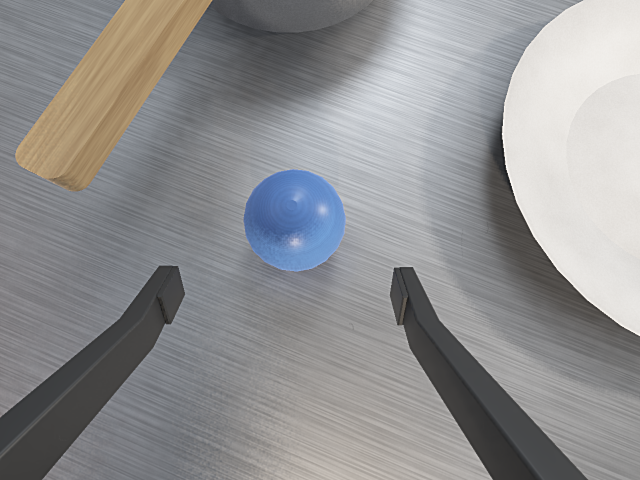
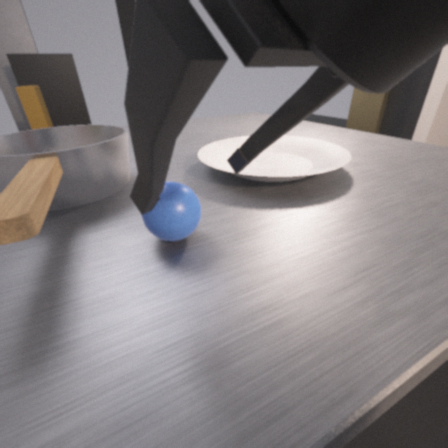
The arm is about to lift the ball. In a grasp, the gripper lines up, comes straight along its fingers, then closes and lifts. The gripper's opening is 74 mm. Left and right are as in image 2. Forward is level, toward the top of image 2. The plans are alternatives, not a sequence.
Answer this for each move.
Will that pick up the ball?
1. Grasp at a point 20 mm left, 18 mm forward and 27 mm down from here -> Yes.
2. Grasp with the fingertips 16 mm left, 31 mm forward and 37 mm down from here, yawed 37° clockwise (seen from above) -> Yes.
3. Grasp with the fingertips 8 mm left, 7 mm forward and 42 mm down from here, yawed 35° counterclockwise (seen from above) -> No.
